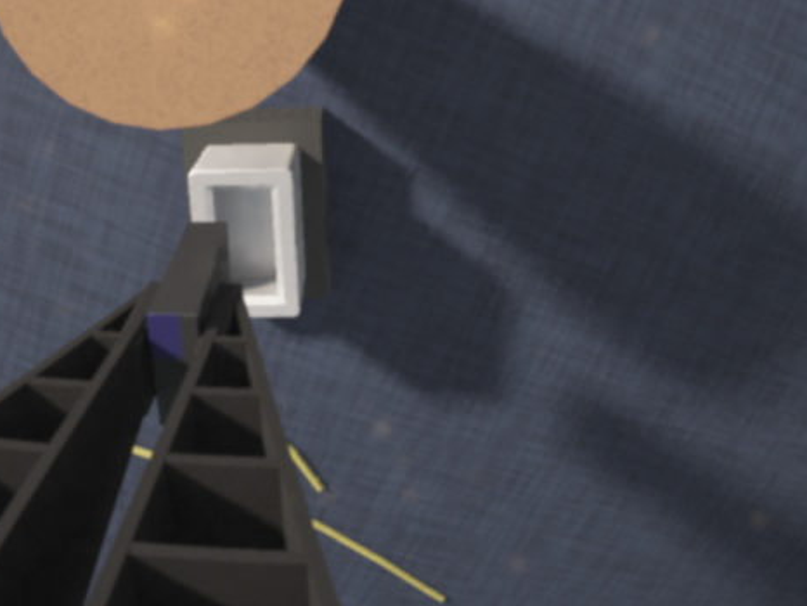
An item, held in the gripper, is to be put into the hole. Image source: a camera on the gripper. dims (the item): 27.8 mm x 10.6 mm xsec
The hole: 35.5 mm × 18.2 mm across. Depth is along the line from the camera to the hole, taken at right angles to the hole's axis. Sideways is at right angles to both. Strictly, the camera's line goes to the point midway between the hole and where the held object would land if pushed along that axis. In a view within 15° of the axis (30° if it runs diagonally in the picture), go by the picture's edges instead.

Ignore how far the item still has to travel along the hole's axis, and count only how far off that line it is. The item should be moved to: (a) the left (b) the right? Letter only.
b
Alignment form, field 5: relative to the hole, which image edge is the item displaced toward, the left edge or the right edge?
Left edge
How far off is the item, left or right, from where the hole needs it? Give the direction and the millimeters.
6.9 mm left
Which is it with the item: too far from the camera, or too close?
Too close to the camera, 2.7 mm.
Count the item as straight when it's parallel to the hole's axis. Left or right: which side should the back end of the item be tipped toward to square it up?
Left
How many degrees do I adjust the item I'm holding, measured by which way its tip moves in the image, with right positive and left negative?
2°
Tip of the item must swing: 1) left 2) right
2
